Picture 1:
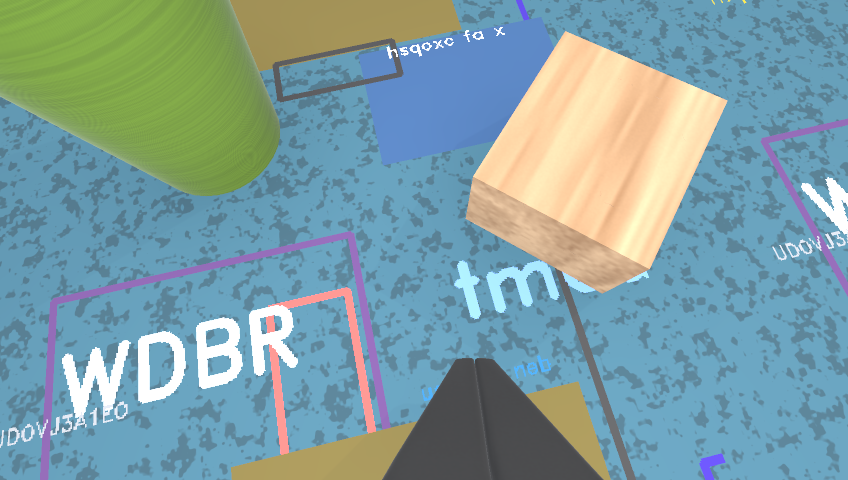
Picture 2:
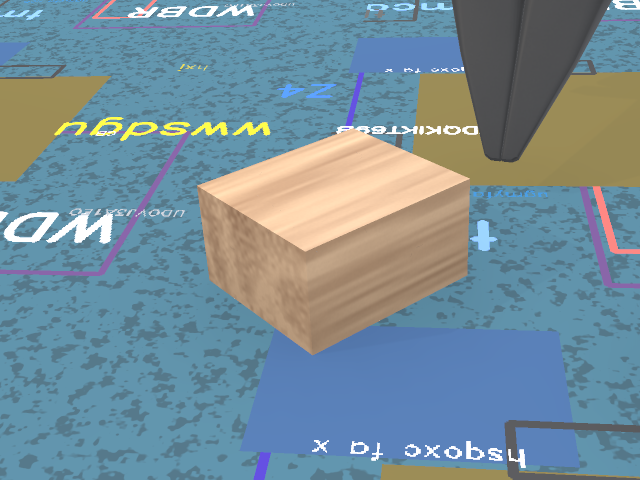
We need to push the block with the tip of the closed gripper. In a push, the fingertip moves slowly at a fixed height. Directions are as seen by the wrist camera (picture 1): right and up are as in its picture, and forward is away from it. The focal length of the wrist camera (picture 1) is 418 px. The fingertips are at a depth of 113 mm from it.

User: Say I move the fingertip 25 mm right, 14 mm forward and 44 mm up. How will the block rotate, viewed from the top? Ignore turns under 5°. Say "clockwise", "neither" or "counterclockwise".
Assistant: neither
